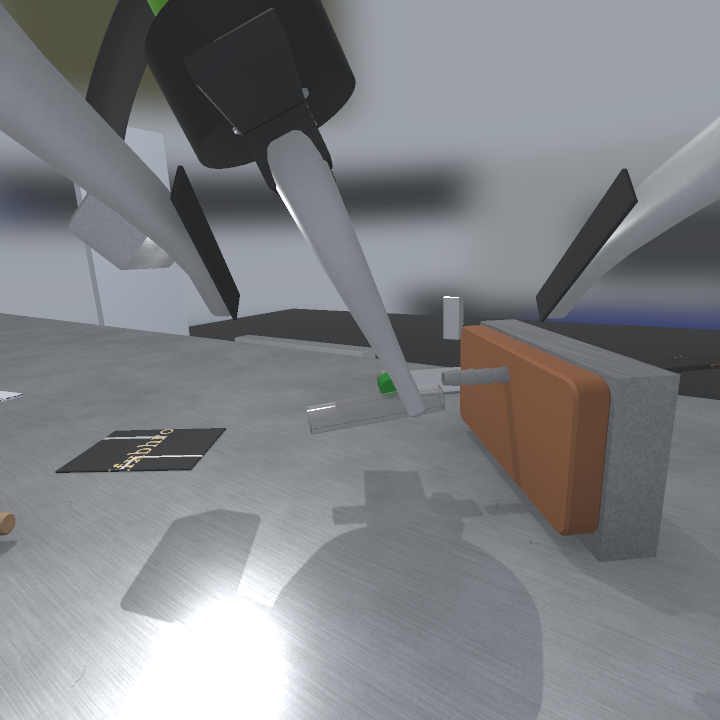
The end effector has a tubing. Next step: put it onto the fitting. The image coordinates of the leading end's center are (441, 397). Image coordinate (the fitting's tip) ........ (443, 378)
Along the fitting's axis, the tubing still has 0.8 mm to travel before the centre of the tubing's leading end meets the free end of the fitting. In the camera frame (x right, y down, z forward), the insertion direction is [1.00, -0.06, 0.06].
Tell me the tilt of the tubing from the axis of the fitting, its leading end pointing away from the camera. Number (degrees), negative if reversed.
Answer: -2
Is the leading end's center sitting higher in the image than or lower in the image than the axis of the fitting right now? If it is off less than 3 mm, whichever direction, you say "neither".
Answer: lower
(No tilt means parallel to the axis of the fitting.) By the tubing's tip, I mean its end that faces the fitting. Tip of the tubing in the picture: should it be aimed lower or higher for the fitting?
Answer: lower
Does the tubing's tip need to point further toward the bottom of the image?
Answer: Yes
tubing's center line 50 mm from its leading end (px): (320, 418)
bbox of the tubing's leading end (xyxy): [437, 383, 445, 410]
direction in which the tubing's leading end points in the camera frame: [0.98, -0.17, 0.04]
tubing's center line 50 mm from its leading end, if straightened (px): (318, 405)
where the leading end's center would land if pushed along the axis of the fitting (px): (443, 397)
